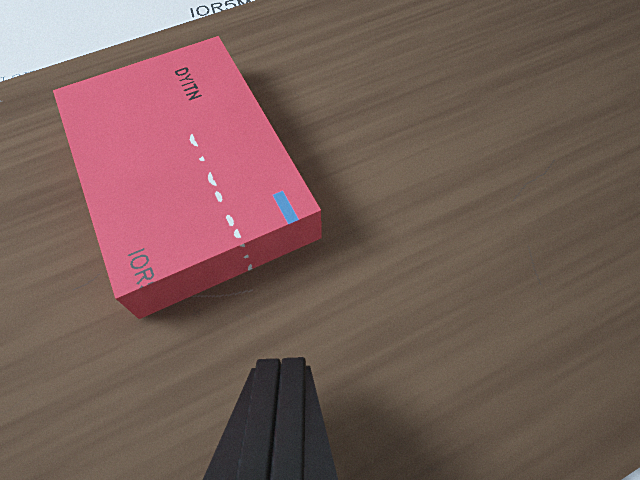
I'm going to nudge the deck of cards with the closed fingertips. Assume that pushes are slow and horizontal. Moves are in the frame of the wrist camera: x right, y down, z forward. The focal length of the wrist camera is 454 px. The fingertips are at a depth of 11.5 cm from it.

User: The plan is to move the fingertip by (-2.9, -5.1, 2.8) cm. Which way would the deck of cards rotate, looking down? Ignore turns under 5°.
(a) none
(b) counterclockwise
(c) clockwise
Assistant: a

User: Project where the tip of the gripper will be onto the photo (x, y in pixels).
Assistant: (198, 196)

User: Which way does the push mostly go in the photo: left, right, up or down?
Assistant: up

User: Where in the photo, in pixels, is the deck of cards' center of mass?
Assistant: (183, 161)
